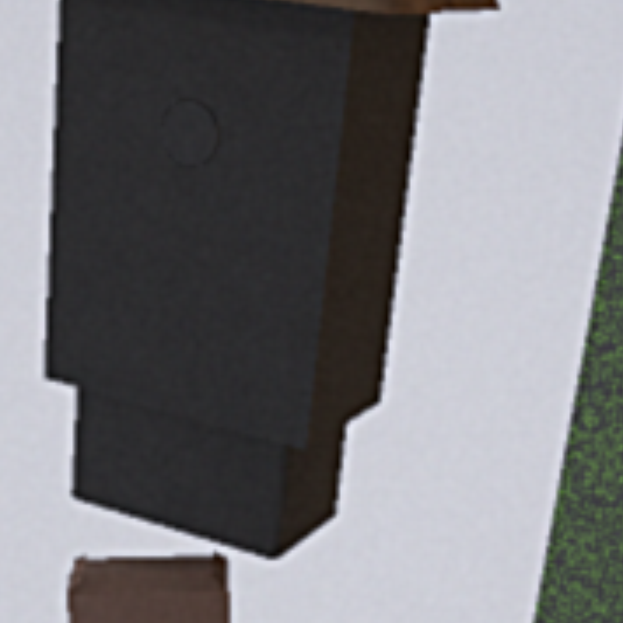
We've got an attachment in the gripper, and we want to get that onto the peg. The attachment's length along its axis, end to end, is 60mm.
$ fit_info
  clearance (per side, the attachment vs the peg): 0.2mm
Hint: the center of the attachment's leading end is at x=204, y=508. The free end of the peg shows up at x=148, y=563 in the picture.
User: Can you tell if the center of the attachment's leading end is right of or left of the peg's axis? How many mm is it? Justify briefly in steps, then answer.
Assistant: Leading end at x=204, y=508, peg at x=148, y=563
Gap along the axis ≈ 3.6 mm
Pushed straight on, it lands at x=206, y=552
Its miss has a component of 58.8 px right
Scale that way ≈ 13.86 px/mm
Offset = 58.8 / 13.86 = 4.2 mm
So: 4.2 mm right
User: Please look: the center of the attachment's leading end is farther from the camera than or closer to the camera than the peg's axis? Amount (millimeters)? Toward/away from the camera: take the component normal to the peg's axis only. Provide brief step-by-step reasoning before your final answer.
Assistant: Leading end at x=204, y=508, peg at x=148, y=563
Gap along the axis ≈ 3.6 mm
Pushed straight on, it lands at x=206, y=552
Its miss has a component of 7.3 px farther from the camera
Scale that way ≈ 6.43 px/mm
Offset = 7.3 / 6.43 = 1.1 mm
So: 1.1 mm farther
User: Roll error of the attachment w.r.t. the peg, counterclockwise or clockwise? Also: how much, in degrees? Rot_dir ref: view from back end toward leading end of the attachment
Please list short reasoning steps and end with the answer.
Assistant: Across its leading end, its midline runs from x=105, y=479 to x=309, y=539
Matched to the peg, that would run from x=86, y=498 to x=321, y=518
So it's rolled about 28° clockwise
So: 28 deg clockwise
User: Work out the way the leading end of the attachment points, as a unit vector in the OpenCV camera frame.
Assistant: [-0.10, 0.93, 0.35]
